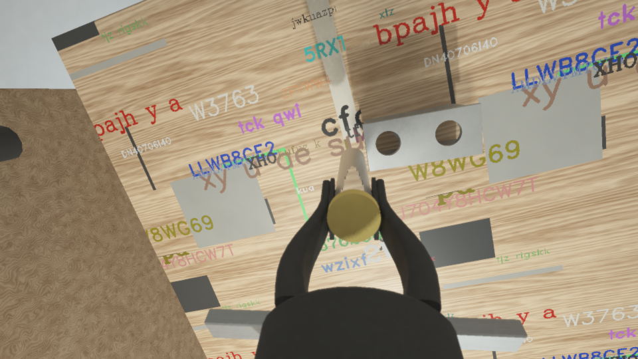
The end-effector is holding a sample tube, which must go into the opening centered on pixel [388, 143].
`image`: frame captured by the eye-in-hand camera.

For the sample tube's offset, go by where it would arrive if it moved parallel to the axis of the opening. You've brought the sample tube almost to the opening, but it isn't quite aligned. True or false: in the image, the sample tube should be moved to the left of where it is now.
False
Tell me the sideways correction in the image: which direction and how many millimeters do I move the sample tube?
Right, 29.0 mm
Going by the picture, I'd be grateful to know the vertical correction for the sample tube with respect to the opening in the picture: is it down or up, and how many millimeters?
Up, 13.1 mm
